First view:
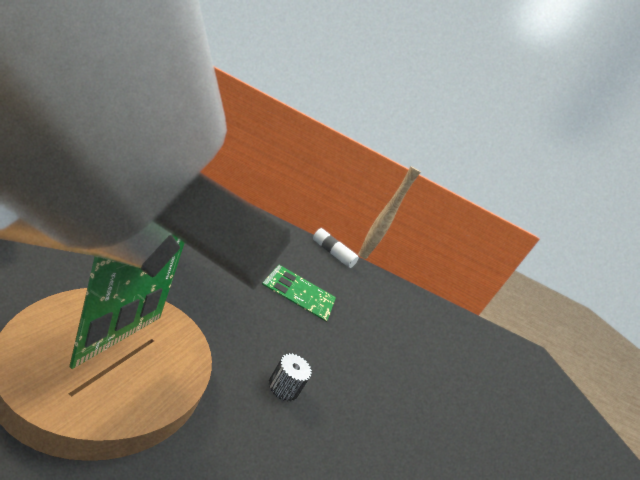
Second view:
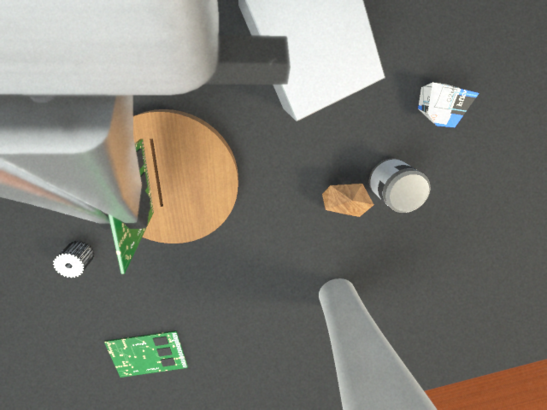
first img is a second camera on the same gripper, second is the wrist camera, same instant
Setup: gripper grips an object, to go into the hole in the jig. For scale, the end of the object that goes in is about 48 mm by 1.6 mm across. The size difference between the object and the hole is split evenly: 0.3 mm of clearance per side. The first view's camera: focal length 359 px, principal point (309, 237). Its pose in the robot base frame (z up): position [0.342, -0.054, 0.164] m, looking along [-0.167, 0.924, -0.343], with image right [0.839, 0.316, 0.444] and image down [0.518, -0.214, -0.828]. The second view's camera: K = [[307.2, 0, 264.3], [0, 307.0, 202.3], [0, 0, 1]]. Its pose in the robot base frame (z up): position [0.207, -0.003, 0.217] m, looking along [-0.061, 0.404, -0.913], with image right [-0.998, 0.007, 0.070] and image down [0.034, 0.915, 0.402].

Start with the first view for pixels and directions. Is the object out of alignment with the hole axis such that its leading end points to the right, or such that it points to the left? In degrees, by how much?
3° right
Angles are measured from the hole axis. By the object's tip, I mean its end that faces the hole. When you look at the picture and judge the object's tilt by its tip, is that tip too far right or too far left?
The tip is too far right.
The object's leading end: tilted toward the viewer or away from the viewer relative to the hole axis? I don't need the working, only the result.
Toward
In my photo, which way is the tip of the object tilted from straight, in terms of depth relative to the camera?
Toward the camera
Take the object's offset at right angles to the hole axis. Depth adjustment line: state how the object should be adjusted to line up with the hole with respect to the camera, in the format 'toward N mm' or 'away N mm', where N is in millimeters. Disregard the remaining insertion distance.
away 3.7 mm
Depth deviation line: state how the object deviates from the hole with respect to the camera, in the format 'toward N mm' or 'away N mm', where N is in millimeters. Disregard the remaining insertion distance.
toward 3.7 mm
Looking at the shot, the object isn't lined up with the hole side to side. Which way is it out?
Left
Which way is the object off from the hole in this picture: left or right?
left
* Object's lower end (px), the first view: (120, 339)
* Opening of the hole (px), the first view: (116, 364)
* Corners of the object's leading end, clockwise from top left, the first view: (70, 366), (157, 317), (159, 318), (73, 369)
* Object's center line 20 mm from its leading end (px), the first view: (130, 304)
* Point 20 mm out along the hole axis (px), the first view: (128, 333)
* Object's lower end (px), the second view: (147, 177)
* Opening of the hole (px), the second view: (156, 174)
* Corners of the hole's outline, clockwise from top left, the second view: (149, 138), (152, 138), (163, 206), (160, 206)
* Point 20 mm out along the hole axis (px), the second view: (148, 184)
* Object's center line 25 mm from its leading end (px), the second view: (137, 192)
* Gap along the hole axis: 19.1 mm
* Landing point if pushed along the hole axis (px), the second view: (155, 168)
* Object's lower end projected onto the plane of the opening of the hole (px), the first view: (110, 369)
